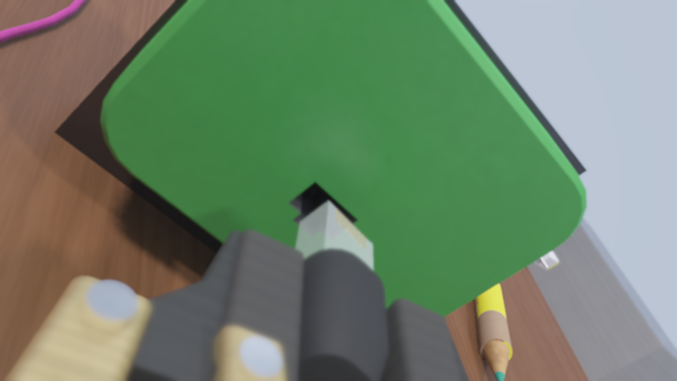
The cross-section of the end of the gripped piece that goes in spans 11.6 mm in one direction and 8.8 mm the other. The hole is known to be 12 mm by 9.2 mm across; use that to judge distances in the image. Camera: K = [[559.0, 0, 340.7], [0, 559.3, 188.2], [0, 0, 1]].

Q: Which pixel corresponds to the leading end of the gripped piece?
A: x=336, y=232

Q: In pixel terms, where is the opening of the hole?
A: x=323, y=211

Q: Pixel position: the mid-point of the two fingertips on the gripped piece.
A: x=331, y=301

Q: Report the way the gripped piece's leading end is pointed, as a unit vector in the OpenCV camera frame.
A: [0.03, -0.49, 0.87]

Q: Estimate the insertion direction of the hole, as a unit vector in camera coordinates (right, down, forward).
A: [-0.02, -0.54, 0.84]

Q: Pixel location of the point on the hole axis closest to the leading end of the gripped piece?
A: x=323, y=242

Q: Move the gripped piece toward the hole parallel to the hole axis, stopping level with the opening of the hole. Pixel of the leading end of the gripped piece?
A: x=336, y=202

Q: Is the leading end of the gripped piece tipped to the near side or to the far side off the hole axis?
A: Far side

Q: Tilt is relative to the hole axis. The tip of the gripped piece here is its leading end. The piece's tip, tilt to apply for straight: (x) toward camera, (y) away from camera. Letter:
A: x

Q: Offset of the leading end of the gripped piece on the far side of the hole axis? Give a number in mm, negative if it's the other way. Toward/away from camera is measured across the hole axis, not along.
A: -2.2

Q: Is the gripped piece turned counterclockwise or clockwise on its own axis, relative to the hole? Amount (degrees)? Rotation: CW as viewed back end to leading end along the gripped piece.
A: Clockwise, 1 degree

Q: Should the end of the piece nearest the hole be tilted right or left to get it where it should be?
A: left
